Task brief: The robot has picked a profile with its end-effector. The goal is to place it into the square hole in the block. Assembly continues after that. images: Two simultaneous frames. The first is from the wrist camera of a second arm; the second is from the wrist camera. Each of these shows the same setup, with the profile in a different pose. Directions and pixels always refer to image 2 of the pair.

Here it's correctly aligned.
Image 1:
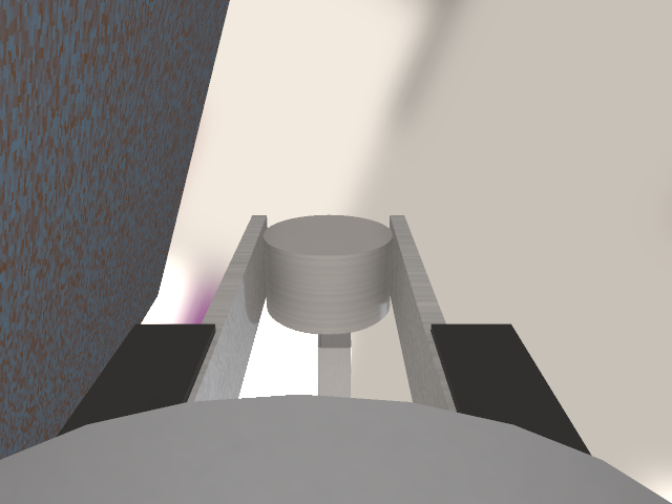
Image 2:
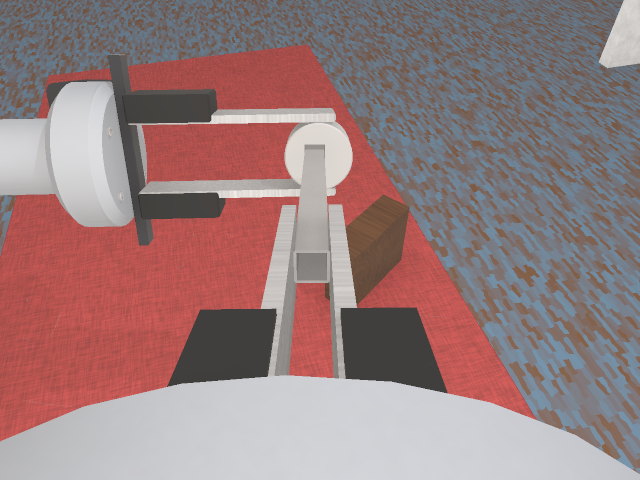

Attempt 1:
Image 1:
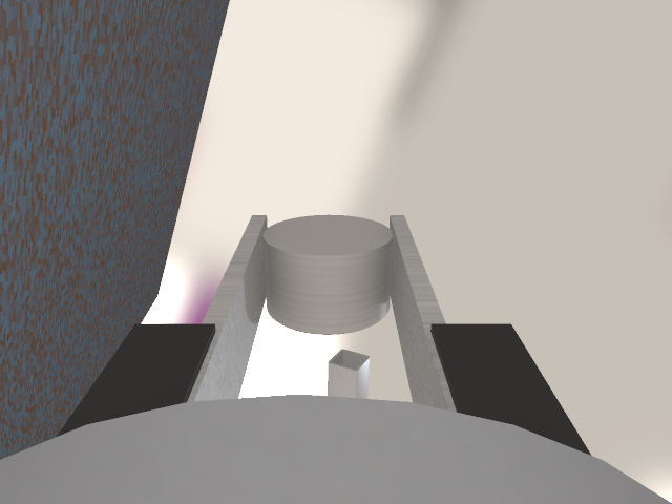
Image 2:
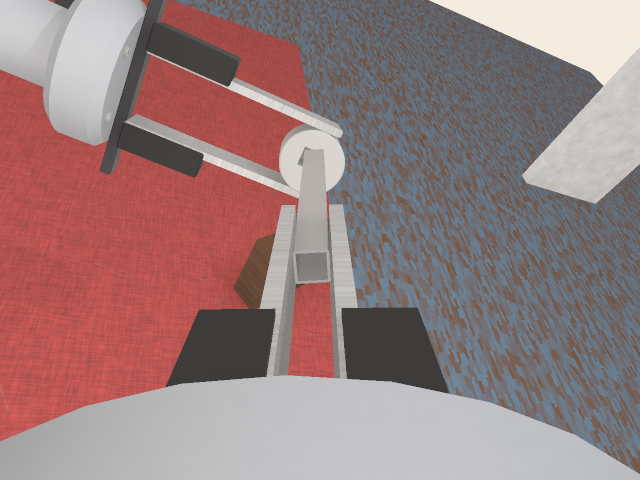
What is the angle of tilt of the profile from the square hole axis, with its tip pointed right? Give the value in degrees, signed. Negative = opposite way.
3
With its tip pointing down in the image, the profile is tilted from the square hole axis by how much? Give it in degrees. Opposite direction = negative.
0
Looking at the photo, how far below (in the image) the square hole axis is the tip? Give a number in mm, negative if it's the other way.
-4.2
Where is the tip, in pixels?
(314, 159)
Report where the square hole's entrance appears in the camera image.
(310, 159)

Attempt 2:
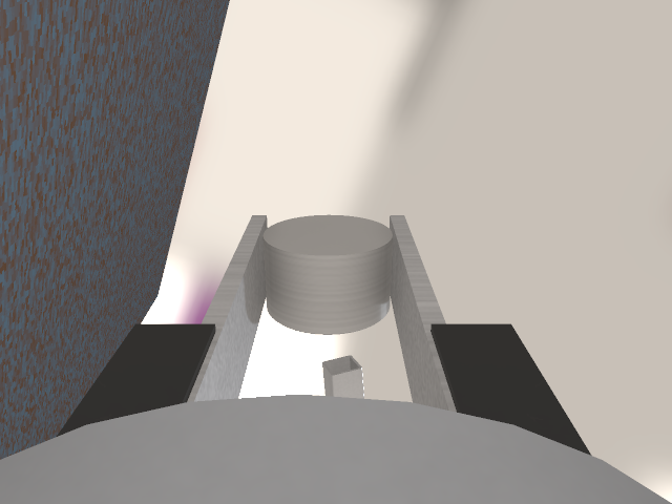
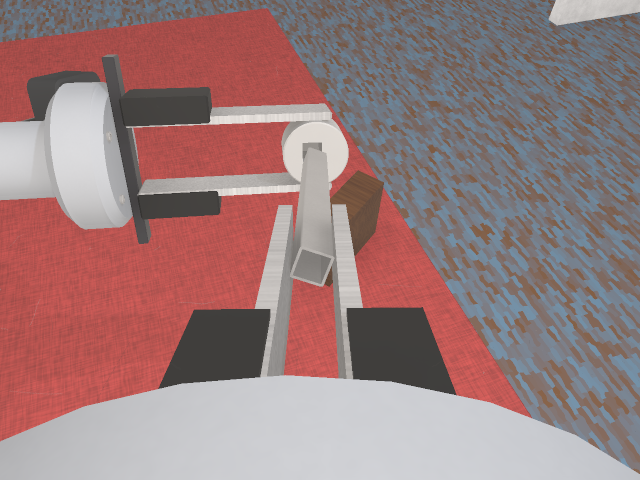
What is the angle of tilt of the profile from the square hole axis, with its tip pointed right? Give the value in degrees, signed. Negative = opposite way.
4
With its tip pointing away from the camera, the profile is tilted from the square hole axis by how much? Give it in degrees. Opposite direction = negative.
6
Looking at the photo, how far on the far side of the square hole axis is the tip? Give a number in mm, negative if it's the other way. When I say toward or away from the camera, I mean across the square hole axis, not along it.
-2.3
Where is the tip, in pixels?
(314, 159)
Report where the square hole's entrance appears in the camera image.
(312, 152)
